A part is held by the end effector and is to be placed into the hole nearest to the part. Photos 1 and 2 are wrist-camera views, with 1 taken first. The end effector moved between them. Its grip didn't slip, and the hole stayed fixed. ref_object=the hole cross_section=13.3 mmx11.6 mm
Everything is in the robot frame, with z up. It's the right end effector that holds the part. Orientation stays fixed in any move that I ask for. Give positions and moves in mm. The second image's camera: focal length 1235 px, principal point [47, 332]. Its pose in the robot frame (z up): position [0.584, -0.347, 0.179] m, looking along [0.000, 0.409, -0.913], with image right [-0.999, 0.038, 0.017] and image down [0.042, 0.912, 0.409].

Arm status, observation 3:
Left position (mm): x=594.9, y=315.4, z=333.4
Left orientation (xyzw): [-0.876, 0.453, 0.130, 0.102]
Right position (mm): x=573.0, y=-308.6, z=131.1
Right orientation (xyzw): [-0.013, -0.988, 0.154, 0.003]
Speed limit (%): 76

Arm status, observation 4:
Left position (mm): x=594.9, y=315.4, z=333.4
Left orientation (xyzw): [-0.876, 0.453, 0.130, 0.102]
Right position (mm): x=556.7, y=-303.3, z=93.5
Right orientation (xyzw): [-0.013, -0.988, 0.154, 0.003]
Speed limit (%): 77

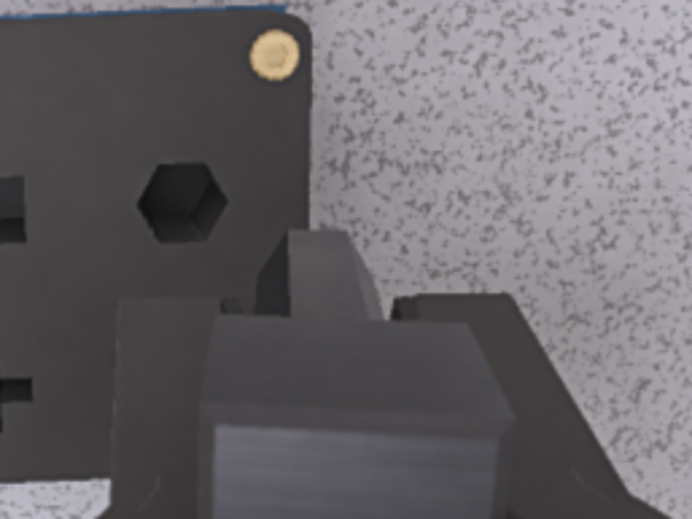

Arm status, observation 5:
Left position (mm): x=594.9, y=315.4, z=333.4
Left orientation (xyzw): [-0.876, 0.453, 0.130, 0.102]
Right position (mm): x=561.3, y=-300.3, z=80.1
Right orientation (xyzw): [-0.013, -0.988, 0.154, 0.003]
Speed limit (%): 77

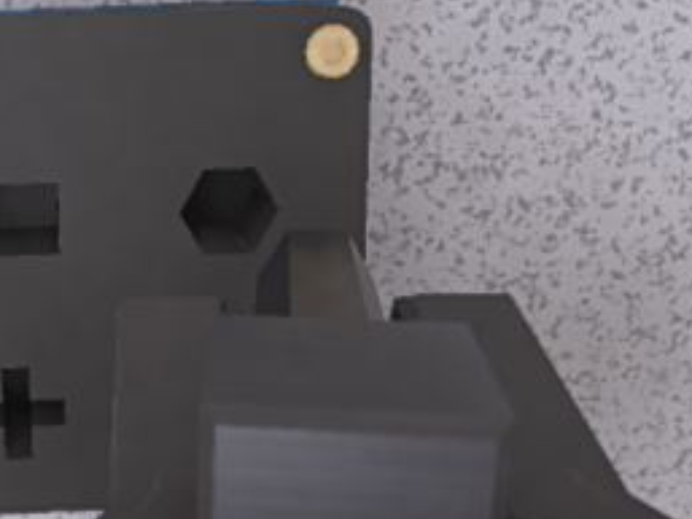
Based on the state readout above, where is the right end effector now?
x=561.3, y=-300.3, z=80.1

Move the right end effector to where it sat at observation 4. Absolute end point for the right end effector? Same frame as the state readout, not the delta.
x=556.7, y=-303.3, z=93.5
